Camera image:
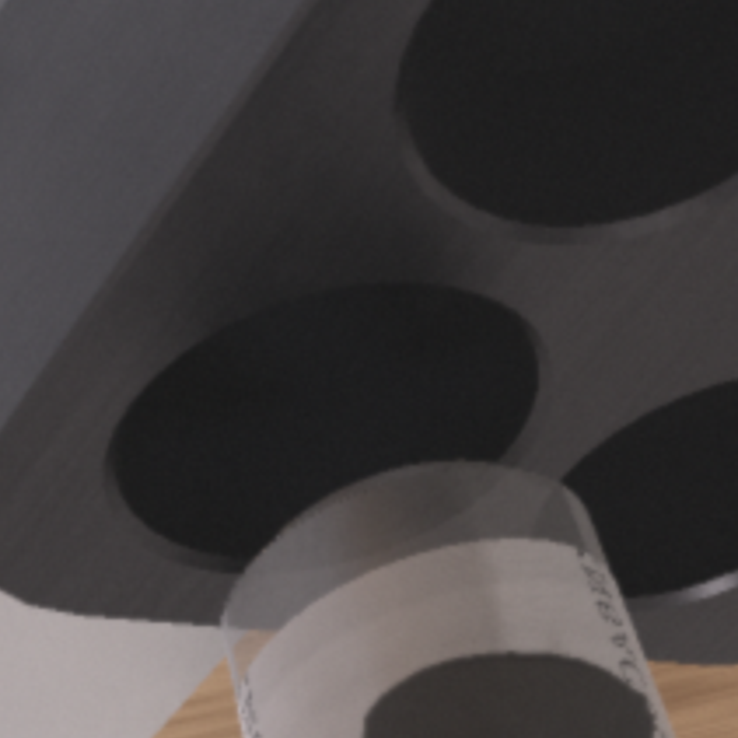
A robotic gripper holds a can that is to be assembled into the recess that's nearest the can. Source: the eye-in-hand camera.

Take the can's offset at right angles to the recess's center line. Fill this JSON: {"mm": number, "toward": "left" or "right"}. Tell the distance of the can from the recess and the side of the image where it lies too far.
{"mm": 1.6, "toward": "right"}

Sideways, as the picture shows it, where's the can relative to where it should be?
Too far right

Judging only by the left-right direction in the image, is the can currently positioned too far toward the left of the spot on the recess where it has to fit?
No

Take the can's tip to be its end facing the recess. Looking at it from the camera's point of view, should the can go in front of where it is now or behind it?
front

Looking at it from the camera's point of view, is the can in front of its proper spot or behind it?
behind
